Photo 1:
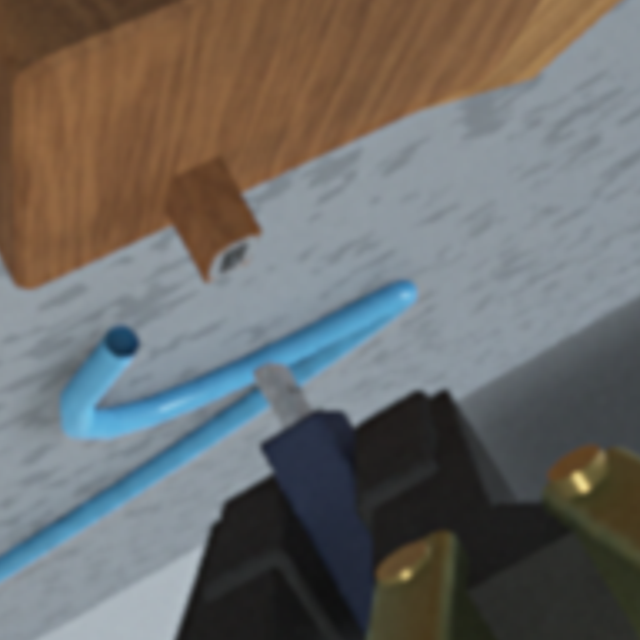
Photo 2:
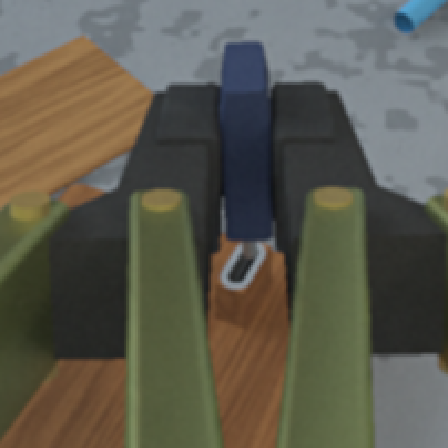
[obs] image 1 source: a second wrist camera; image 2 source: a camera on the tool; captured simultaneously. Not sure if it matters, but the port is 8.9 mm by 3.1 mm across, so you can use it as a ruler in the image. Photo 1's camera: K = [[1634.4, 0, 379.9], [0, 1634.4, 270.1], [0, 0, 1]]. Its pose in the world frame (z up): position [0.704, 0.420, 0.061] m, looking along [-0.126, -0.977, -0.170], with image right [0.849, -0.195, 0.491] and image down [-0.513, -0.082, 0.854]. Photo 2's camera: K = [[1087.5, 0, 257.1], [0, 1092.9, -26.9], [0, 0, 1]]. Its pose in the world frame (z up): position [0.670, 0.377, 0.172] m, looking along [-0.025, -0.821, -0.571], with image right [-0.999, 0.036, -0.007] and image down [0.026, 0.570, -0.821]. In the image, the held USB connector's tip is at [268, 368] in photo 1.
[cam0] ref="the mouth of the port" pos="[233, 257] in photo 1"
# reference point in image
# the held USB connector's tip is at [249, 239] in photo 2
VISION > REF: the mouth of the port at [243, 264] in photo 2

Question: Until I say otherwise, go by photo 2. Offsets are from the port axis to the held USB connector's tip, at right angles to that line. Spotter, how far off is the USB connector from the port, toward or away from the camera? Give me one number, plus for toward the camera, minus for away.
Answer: +6.3 mm

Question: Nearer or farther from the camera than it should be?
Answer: nearer

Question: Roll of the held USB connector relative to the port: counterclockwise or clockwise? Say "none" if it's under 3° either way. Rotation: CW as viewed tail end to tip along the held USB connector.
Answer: counterclockwise

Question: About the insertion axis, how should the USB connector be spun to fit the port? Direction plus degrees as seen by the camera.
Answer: CW 26°
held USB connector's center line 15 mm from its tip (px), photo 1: [340, 493]
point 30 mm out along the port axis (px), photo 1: [368, 499]
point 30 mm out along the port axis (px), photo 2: [240, 137]
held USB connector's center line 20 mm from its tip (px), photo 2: [246, 149]
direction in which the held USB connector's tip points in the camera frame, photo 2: [0.02, 0.82, 0.57]
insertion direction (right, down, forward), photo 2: [0.01, 0.82, 0.57]
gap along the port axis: 13.4 mm
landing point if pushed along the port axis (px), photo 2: [250, 293]
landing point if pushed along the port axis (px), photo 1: [207, 257]
